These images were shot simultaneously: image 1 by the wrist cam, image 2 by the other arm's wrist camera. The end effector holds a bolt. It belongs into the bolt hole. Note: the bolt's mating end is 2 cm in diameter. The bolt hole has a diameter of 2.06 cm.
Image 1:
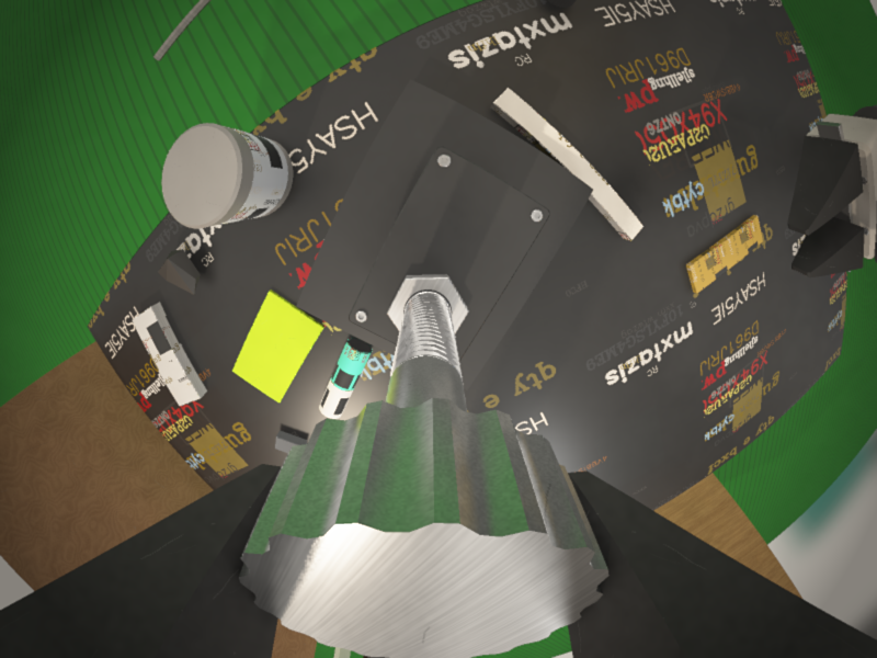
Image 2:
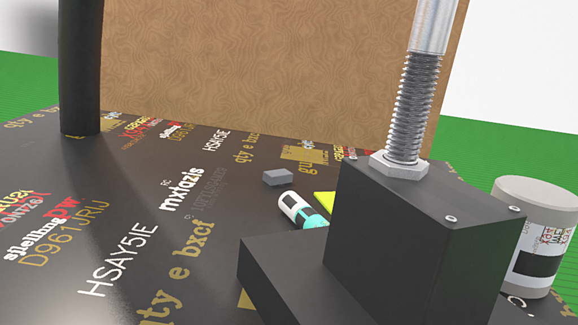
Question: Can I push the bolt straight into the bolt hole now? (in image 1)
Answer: Yes. It's lined up and straight, so guide it straight in.
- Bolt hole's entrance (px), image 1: [427, 312]
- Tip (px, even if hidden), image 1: [427, 312]
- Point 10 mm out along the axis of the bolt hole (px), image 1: [427, 320]
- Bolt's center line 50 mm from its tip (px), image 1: [426, 368]
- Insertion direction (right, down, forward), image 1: [-0.02, -0.37, 0.93]
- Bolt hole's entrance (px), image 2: [400, 159]
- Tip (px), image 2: [400, 158]
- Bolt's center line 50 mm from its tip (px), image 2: [420, 72]
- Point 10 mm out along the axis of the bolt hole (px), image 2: [403, 142]
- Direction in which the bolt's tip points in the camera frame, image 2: [-0.13, 0.93, 0.35]
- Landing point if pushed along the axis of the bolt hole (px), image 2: [400, 159]
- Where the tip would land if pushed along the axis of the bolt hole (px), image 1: [427, 312]
